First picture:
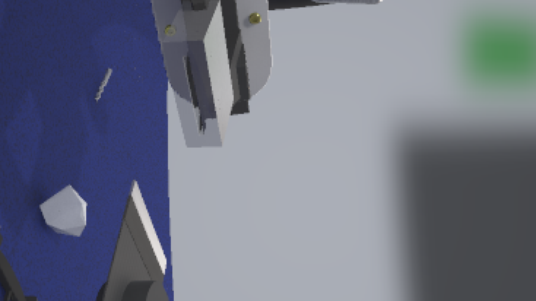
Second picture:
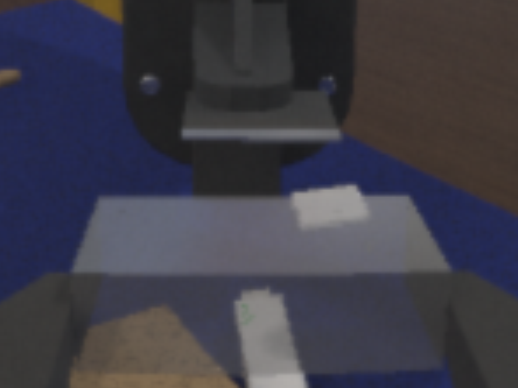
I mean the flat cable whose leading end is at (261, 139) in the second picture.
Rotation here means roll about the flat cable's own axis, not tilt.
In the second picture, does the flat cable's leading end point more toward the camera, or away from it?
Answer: toward

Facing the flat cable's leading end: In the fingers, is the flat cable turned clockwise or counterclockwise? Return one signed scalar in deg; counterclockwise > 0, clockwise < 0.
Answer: 0
